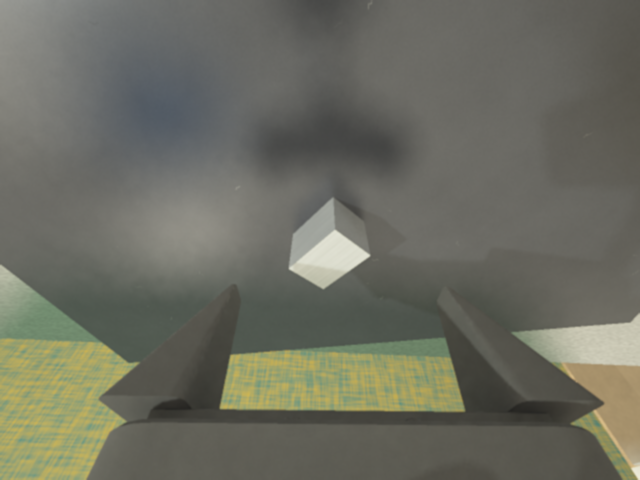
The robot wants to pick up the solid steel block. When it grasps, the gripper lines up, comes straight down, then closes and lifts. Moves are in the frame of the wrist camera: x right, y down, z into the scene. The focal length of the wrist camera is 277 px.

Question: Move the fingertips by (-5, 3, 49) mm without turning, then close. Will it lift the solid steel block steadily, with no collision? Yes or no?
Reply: No

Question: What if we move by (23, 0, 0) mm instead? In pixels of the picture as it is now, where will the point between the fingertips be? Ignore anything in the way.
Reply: (386, 293)

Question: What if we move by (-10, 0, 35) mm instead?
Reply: (318, 282)

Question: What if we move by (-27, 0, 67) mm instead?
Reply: (295, 275)
